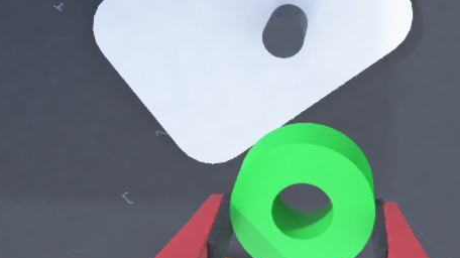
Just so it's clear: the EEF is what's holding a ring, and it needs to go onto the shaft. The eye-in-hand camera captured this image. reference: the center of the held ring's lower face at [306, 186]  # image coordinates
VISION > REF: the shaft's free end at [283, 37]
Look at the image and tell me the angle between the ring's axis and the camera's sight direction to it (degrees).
23.7
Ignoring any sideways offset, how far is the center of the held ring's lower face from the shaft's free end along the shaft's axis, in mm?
Can't tell exactly when looking along the axis: probably 39 to 59 mm. A look from the side would settle it.
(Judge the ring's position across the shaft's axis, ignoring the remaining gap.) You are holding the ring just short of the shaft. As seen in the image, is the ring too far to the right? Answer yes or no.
Yes
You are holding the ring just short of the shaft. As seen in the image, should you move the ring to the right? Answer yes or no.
No
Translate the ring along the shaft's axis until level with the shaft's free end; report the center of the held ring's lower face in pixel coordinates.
[313, 124]
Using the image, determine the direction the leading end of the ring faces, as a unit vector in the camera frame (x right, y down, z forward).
[0.02, -0.28, 0.96]
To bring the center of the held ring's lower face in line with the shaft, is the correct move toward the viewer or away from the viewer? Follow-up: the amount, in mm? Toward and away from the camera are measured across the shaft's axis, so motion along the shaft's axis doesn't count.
21.4 mm toward
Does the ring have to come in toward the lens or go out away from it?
in
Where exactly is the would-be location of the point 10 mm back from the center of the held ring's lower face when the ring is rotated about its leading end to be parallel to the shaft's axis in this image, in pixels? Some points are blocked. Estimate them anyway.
[303, 205]
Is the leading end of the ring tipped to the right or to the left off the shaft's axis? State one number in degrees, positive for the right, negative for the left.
0.3
